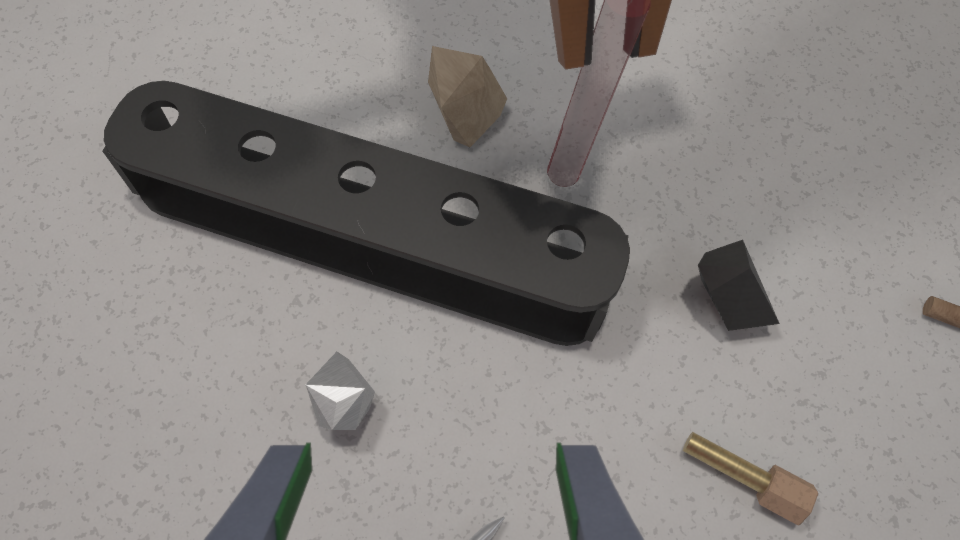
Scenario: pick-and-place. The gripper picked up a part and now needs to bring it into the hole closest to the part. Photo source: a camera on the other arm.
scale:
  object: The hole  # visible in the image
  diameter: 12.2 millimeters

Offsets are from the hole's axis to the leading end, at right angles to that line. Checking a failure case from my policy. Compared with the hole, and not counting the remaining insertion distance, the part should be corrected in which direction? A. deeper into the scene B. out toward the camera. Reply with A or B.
B
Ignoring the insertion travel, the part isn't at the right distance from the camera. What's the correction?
Bring it closer to the camera.
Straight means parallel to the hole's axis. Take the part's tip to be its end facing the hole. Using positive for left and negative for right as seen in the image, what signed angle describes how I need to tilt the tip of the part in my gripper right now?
-4°
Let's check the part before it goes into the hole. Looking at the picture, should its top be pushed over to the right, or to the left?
Left
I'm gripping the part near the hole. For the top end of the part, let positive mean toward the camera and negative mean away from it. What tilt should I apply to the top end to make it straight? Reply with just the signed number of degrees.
2
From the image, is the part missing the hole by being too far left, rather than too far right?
Yes
